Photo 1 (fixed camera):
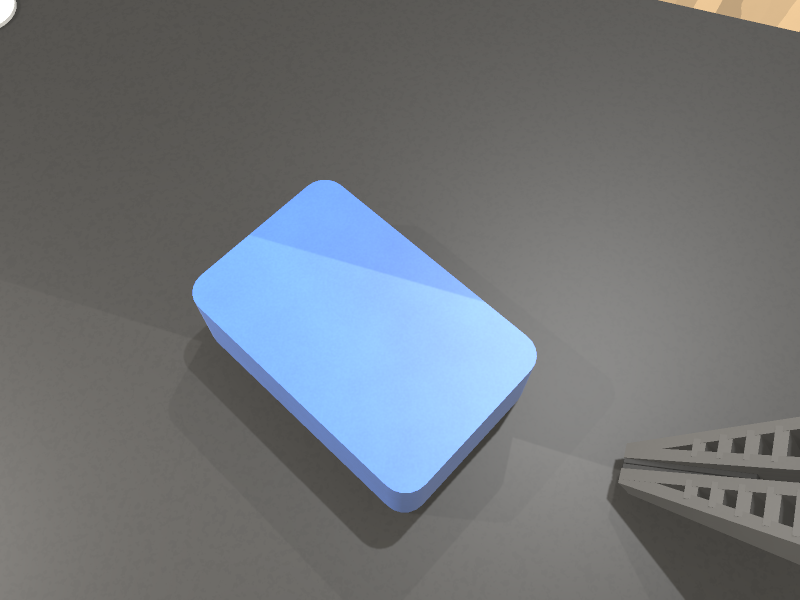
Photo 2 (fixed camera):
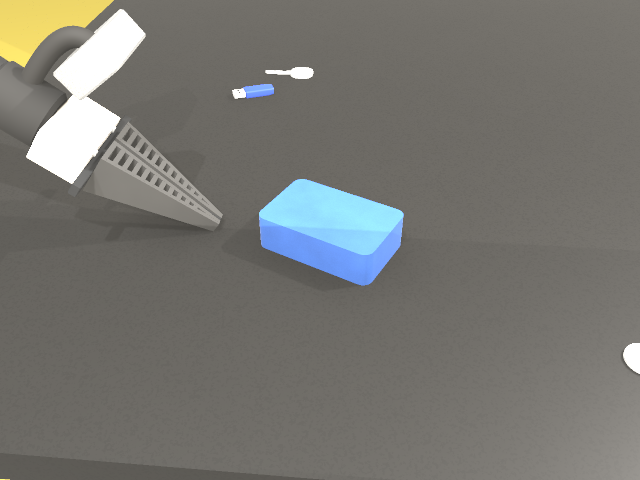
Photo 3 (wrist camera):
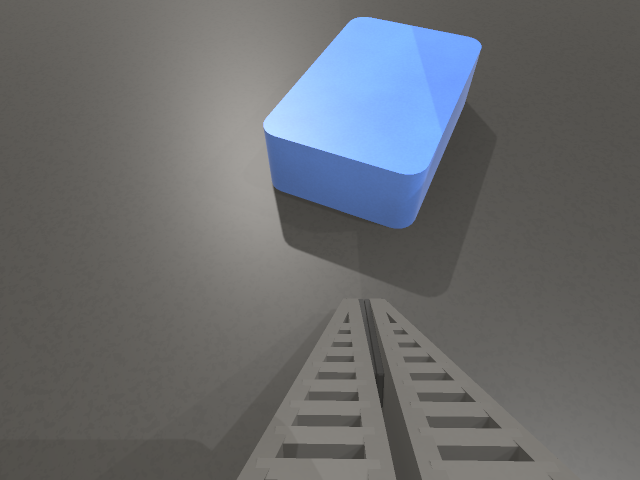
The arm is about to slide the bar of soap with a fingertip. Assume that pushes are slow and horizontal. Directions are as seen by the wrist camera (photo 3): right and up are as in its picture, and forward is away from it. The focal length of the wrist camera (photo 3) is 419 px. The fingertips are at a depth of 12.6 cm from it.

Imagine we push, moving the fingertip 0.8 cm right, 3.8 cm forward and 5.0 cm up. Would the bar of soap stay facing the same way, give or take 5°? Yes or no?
Yes
